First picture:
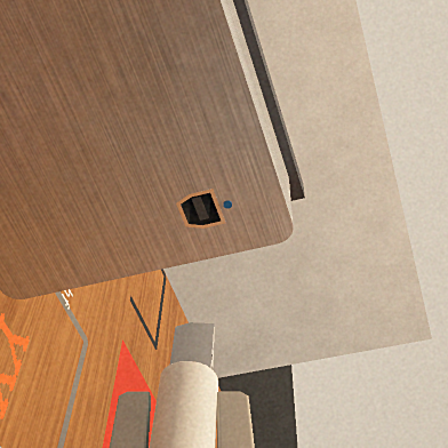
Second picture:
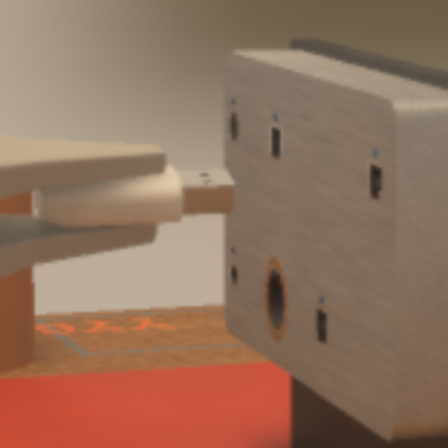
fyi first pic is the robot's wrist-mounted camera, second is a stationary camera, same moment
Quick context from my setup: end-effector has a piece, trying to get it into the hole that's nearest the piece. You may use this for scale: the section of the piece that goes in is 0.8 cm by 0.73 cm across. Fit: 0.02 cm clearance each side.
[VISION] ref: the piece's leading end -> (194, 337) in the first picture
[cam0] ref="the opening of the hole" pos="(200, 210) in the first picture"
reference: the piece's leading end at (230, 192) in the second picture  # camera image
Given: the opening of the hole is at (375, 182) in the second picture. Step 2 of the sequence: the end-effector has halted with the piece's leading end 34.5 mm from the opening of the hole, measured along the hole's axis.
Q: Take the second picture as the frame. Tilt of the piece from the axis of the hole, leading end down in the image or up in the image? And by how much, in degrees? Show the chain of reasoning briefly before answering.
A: Leading end at (230, 192)
30 mm back along its center line: (93, 197)
If it were straight, that would be at (94, 197)
The difference has a component of 0.6 px down in the image
At about 4.7 px/mm, that's 0.6 / 4.7 = 0.1 mm
Its rear end leans asin(0.1 / 30) = 0° that way
Answer: 0°
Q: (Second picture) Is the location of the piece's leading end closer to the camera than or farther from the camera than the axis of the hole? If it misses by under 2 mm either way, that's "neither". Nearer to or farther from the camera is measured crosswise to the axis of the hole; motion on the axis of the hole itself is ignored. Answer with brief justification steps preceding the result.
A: The second picture: leading end at (230, 192), hole at (375, 182)
The first picture: leading end at (194, 337), hole at (200, 210)
Let g be the gap along the axis, d the offset away from the second picture's camera, and s the offset downward in the second picture
s ≈ 1.0 mm
In the second picture it looks 31.4 mm out along the axis: 0.95 g + 0.31 d = 31.4
In the first picture it looks 23.9 mm out along the axis: 0.59 g - 0.69 d + 0.42 s = 23.9
Solving: g = 34.5 mm, d = -4.5 mm
Answer: Closer
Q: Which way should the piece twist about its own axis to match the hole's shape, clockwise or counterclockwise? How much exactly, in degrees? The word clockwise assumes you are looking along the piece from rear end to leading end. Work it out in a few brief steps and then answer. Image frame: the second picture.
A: Across its leading end, its midline runs from (229, 207) to (231, 177)
Matched to the hole, that would run from (230, 209) to (230, 175)
So it's rolled about 18° clockwise
Answer: Counterclockwise, 18°
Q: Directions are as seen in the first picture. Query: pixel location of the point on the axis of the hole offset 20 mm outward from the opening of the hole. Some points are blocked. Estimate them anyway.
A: (194, 268)
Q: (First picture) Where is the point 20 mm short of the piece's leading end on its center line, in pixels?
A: (185, 426)
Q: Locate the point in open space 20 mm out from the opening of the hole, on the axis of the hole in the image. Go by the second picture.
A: (288, 185)
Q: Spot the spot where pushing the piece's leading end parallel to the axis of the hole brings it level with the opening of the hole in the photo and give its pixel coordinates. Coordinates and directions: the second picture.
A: (382, 186)
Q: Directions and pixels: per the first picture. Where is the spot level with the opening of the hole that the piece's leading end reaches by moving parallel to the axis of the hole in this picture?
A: (205, 226)
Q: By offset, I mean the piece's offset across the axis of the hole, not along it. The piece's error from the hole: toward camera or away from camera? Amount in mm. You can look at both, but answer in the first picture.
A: Away from camera, 4.4 mm.
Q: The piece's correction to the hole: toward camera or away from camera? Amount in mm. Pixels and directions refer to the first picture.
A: Toward camera, 4.4 mm.
